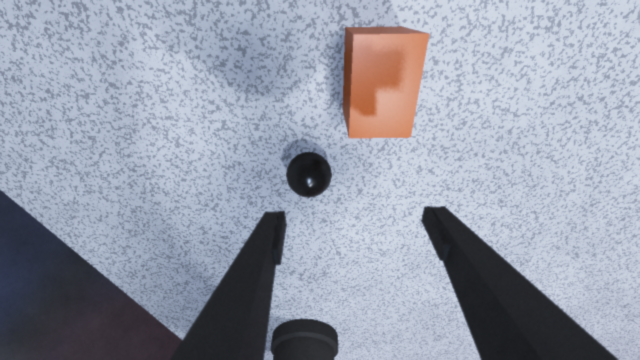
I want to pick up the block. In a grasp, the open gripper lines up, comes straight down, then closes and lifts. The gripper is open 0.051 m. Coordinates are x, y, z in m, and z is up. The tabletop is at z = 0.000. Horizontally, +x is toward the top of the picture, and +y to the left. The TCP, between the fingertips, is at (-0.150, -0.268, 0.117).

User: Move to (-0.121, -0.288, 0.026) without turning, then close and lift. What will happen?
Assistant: It's held firmly, and lifts cleanly.

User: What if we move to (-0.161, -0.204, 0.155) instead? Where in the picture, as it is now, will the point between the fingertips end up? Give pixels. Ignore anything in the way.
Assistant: (133, 334)

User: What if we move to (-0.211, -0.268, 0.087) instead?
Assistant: (341, 261)
